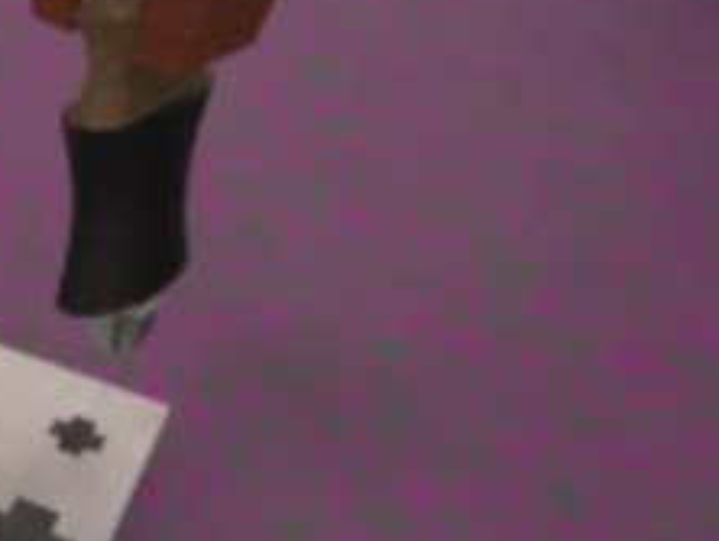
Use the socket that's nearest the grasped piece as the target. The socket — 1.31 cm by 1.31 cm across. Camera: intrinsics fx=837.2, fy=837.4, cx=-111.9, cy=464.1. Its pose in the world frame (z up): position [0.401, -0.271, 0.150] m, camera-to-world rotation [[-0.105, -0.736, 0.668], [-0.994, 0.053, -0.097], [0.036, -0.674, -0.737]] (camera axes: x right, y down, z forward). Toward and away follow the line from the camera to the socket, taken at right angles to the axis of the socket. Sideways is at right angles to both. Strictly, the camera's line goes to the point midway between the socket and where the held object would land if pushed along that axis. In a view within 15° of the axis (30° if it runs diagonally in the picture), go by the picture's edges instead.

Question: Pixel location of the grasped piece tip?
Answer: [117, 346]
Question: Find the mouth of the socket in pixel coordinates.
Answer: [77, 435]
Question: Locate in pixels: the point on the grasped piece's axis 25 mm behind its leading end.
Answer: [127, 236]
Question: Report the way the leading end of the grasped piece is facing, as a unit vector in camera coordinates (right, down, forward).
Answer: [0.11, 0.73, 0.67]
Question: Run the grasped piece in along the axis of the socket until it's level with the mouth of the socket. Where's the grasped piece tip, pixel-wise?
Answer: [87, 444]
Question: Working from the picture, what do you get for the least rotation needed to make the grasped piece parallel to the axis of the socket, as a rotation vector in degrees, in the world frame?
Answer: [8, -6, 0]
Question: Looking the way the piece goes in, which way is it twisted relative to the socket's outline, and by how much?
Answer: Clockwise, 20°
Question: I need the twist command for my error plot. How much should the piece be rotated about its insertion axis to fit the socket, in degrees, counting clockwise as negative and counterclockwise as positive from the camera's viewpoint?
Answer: 20°
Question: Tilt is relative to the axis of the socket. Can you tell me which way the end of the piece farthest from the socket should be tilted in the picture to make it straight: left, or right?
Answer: Right
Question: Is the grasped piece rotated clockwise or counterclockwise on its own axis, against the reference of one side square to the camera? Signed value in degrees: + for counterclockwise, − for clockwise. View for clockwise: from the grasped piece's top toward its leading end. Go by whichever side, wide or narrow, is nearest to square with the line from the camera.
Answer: -35
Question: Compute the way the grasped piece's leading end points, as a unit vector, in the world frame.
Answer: [-0.10, -0.14, -0.99]
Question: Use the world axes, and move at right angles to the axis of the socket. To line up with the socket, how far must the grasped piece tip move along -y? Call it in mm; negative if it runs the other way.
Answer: -2
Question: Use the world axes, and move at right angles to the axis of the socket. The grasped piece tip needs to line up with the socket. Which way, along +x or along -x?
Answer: +x
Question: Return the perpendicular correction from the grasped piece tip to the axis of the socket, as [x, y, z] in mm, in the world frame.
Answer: [3.1, 1.7, 0.0]
